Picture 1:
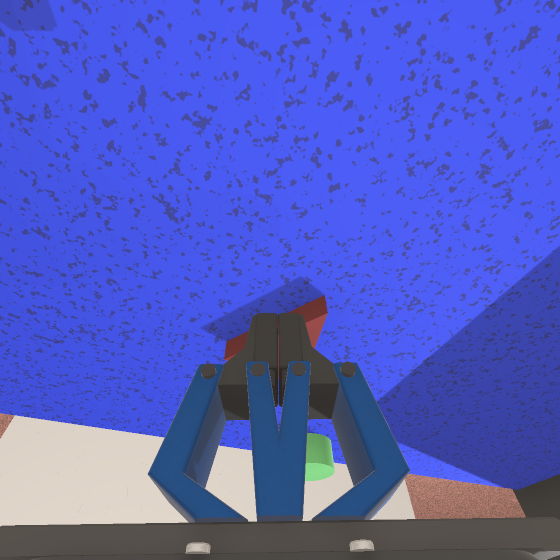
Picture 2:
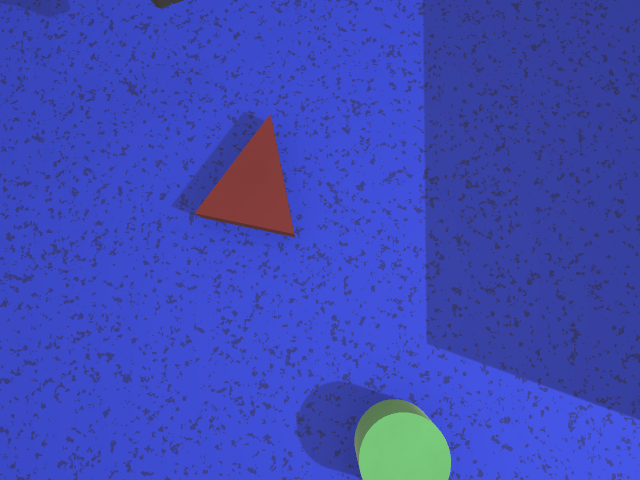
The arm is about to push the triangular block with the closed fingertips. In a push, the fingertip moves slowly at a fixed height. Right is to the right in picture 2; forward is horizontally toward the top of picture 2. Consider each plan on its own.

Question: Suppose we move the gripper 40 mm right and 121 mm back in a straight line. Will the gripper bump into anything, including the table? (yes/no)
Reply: no

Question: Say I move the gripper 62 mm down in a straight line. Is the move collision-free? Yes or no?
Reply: Yes

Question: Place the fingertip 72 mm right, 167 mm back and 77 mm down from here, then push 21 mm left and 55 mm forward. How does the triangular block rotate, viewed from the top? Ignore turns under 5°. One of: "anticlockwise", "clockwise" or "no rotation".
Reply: anticlockwise

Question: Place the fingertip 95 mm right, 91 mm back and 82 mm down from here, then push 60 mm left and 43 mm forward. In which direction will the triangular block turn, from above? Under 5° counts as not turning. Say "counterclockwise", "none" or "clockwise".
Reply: counterclockwise
